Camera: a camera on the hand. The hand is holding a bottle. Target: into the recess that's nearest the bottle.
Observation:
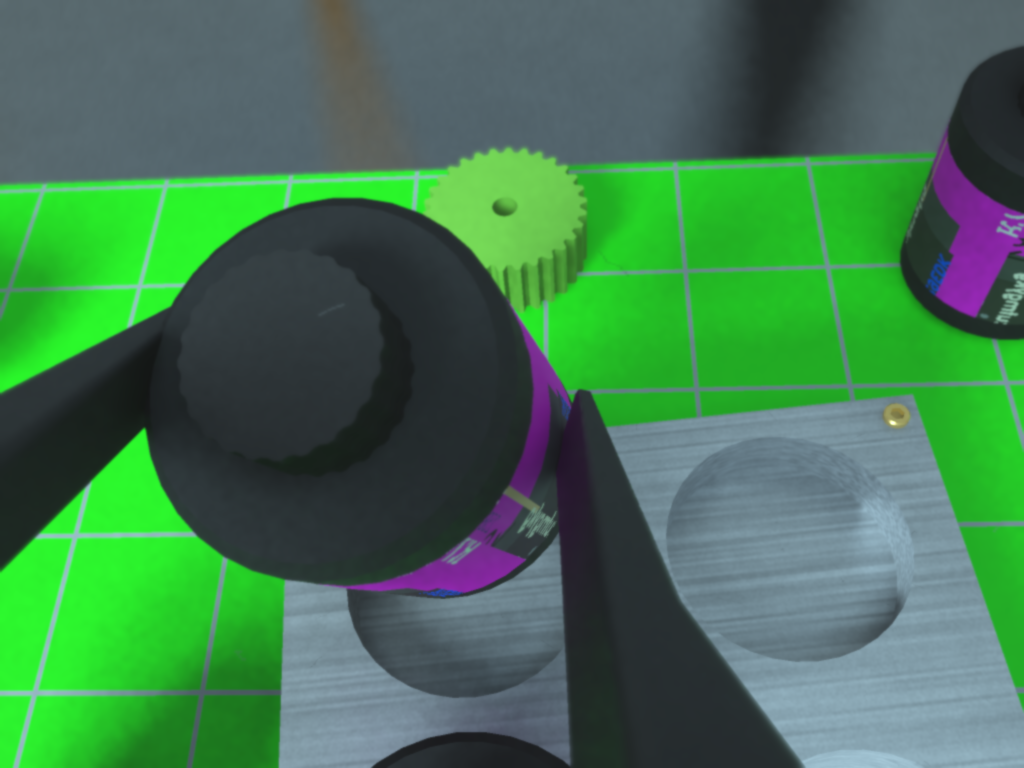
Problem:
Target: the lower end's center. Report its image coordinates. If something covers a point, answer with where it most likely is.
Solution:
(446, 458)
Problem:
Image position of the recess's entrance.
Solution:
(466, 576)
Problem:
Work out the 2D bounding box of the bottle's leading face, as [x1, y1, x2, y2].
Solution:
[327, 337, 571, 586]
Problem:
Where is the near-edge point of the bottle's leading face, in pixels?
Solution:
(485, 579)
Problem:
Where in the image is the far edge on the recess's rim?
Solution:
(441, 473)
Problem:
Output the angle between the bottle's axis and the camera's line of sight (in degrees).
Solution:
18°
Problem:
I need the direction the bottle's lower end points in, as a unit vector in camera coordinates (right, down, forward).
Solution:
[0.20, 0.23, 0.95]
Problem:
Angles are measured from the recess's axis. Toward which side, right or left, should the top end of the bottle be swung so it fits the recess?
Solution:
right
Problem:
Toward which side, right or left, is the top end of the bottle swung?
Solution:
left
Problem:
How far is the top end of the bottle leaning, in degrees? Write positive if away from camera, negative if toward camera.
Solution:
-16°
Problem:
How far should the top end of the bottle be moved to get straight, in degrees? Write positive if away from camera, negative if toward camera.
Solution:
+16°
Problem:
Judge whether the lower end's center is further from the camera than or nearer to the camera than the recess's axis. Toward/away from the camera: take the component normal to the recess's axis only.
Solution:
further
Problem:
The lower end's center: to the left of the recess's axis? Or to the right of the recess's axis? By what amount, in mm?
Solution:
right, 1.8 mm
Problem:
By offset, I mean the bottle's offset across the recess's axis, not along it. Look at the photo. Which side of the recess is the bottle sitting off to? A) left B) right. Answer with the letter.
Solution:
B
